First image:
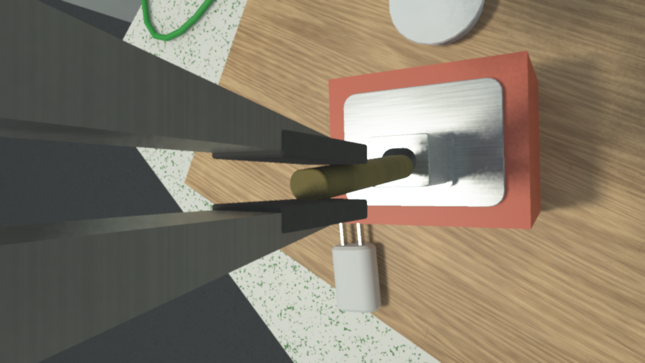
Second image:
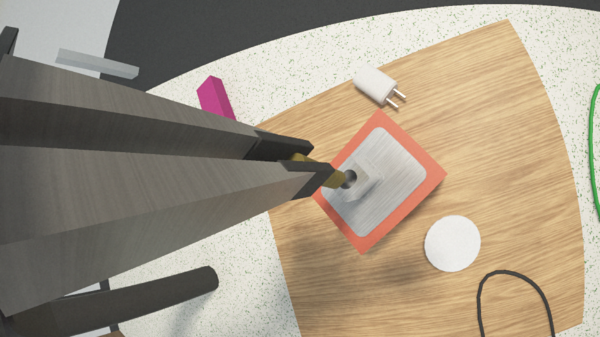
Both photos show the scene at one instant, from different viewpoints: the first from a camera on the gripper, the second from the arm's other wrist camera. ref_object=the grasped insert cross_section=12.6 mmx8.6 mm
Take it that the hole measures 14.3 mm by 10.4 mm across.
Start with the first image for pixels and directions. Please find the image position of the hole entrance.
(398, 161)
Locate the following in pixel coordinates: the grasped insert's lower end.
(397, 166)
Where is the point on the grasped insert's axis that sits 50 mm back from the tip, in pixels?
(318, 183)
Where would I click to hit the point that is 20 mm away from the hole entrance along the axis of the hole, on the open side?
(378, 160)
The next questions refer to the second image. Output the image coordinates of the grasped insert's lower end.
(337, 180)
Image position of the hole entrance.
(347, 179)
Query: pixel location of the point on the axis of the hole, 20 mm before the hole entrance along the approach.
(335, 179)
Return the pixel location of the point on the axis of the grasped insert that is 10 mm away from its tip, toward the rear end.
(331, 178)
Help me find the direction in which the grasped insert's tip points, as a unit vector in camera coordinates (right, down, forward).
[0.49, 0.16, 0.86]
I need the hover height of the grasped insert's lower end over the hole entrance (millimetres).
9 mm
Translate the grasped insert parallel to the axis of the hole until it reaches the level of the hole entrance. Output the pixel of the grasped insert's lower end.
(342, 179)
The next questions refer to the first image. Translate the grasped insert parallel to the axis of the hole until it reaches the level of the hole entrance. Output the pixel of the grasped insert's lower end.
(405, 166)
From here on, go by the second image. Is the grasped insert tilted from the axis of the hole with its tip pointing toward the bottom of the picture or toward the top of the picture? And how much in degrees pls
Down, 8 degrees
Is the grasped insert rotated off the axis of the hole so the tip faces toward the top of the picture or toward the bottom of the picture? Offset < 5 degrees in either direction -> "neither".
Down
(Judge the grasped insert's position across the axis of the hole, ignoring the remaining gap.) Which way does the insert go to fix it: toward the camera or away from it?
Toward the camera, 4 mm.
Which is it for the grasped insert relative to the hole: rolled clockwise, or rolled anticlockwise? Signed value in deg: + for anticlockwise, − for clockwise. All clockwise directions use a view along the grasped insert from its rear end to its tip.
-1
